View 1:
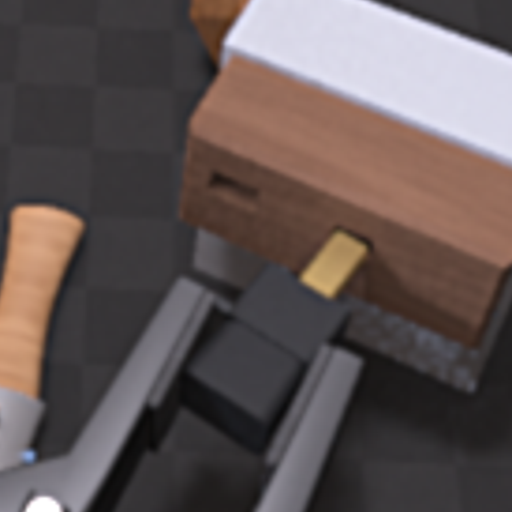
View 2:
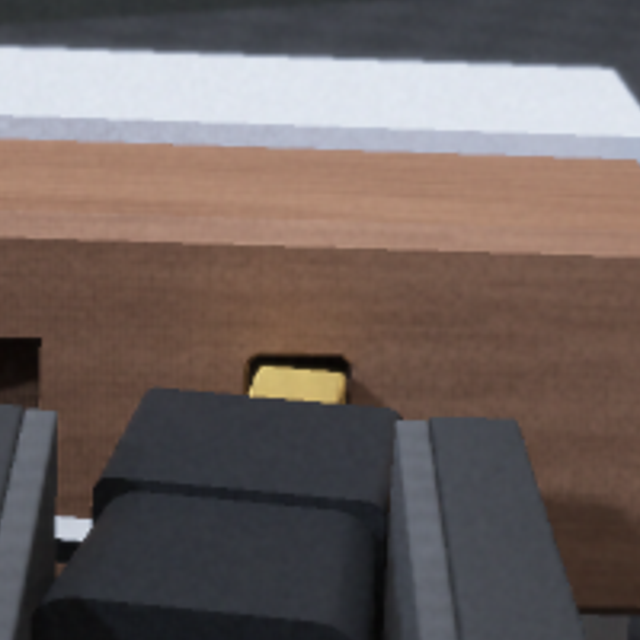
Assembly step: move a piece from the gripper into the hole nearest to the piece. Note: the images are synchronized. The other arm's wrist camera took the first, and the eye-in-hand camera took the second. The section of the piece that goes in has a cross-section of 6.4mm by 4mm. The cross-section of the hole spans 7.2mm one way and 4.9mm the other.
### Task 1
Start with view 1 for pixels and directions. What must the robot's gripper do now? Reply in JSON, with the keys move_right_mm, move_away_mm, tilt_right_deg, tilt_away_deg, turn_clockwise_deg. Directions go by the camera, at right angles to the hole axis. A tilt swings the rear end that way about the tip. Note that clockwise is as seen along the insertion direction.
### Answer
{"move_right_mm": -0.2, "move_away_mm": -0.1, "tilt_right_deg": 9, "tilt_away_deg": -1, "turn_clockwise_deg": 0}
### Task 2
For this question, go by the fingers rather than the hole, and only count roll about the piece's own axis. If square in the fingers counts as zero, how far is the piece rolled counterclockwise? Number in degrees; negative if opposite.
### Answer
0.0
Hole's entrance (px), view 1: (352, 242)
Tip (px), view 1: (351, 245)
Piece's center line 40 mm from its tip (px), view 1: (225, 407)
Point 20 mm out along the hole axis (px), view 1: (307, 328)
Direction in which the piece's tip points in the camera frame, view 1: [0.61, -0.62, 0.50]
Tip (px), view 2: (301, 395)
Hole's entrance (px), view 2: (299, 390)
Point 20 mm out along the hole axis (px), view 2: (305, 521)
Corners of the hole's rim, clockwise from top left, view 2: (249, 356), (352, 359), (349, 424), (246, 421)
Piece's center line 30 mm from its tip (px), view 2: (228, 609)
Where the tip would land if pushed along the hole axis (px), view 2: (301, 391)
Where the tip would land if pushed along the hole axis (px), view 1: (352, 242)
